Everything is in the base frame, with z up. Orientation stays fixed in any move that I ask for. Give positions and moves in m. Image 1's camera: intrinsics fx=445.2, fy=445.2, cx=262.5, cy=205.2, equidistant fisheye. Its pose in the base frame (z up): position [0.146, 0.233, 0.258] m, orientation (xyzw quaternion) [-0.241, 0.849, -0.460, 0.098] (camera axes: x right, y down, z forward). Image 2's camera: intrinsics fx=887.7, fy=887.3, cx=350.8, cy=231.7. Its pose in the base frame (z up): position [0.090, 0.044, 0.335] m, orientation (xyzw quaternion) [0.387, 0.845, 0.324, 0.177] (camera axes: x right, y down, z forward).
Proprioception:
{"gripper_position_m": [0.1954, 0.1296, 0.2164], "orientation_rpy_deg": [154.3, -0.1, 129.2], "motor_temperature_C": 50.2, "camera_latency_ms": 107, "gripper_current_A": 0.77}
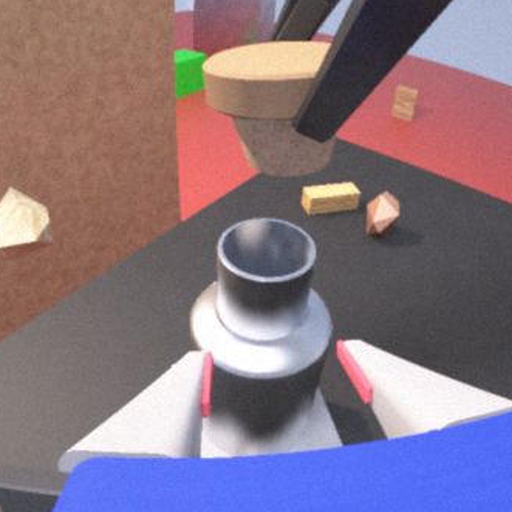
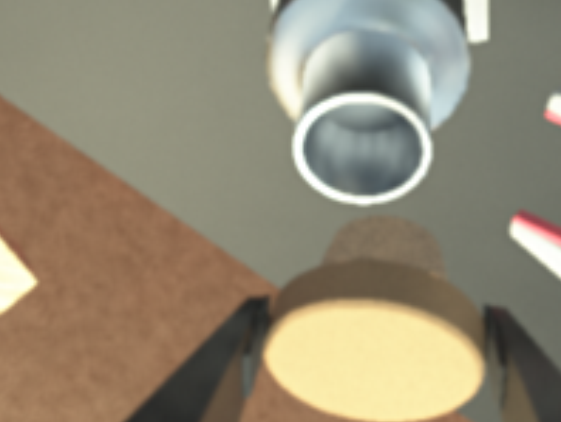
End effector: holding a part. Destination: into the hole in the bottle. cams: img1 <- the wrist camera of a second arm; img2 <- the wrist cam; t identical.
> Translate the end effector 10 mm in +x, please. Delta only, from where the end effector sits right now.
[0.0100, 0.0000, 0.0000]
